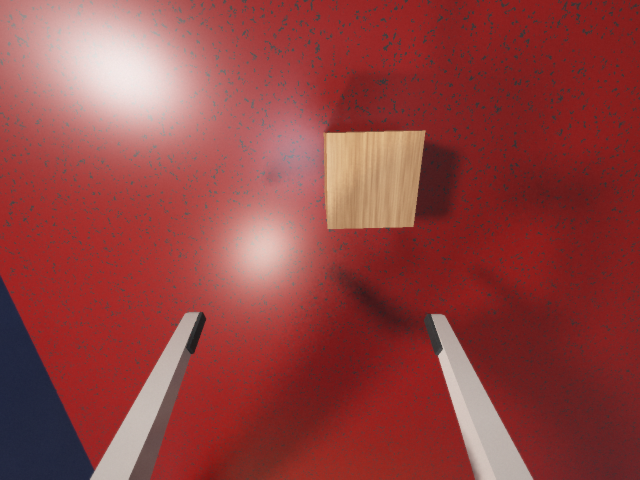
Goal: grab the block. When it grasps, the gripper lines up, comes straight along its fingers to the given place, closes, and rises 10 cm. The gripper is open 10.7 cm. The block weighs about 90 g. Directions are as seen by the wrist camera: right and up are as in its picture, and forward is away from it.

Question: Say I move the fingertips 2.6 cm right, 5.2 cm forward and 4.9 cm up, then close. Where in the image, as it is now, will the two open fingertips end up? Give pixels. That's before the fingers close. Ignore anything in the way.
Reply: [276, 220] and [432, 222]

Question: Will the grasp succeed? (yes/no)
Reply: no

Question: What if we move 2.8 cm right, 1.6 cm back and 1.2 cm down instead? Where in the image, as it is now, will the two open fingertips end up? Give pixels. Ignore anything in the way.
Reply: [254, 353] and [504, 355]

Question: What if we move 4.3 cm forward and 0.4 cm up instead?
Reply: [234, 289] and [398, 290]

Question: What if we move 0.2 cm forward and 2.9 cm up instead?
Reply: [206, 255] and [423, 257]

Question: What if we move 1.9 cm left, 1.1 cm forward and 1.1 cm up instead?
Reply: [177, 288] and [380, 290]

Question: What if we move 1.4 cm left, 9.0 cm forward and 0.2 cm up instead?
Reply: [236, 280] and [364, 281]

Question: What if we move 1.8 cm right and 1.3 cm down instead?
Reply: [242, 341] and [461, 342]

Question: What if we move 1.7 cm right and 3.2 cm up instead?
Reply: [240, 249] and [459, 251]
